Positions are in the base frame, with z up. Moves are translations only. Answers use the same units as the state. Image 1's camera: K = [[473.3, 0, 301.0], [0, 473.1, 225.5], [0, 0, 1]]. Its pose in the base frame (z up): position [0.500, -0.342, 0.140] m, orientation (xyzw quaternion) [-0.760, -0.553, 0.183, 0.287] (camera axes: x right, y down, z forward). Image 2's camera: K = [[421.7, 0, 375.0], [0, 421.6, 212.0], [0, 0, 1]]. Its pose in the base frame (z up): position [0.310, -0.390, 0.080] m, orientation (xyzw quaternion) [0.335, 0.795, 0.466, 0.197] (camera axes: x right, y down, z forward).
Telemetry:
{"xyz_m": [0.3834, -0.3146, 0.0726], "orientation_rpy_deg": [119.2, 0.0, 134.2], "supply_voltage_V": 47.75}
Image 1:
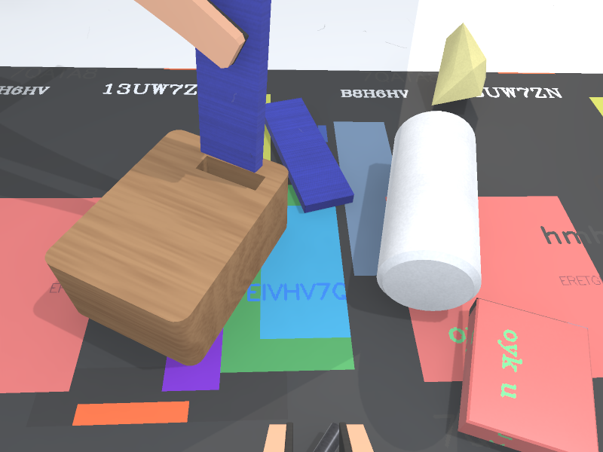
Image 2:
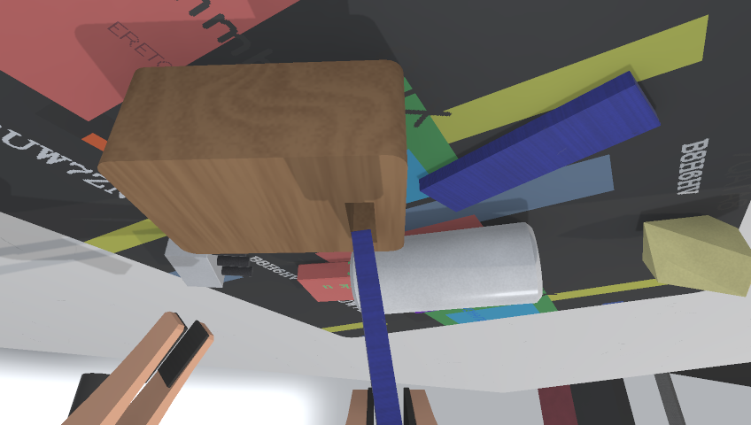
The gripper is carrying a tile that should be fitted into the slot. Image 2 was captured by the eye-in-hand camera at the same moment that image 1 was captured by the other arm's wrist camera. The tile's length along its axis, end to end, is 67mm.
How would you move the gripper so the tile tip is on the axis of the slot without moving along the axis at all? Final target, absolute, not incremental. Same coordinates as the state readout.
[0.3827, -0.3153, 0.0726]
